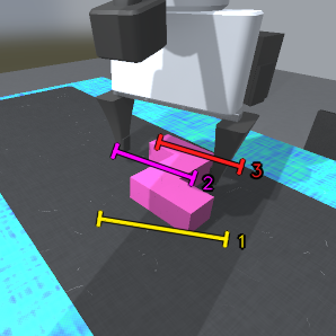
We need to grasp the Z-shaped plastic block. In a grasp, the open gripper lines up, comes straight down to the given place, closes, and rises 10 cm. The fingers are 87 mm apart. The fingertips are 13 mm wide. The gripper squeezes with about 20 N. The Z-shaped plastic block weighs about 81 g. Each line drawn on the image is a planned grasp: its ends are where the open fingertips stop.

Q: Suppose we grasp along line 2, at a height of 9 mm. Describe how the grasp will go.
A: A finger hits the Z-shaped plastic block on the way in.
